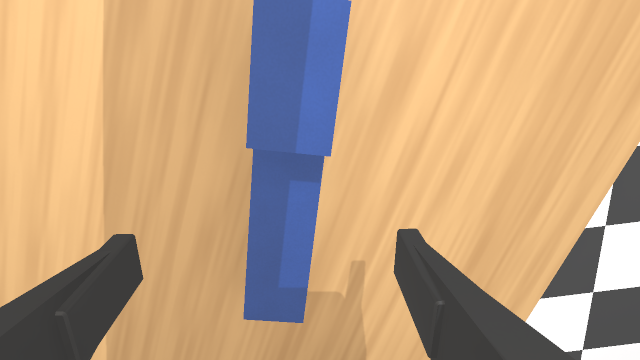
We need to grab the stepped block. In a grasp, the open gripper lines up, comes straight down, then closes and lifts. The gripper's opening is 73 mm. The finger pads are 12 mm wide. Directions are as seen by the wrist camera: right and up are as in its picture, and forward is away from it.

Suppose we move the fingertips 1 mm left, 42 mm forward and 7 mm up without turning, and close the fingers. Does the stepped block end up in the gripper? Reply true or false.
true

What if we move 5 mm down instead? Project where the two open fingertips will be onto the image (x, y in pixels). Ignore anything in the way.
(140, 273) and (394, 267)

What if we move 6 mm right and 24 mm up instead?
(162, 173) and (416, 170)
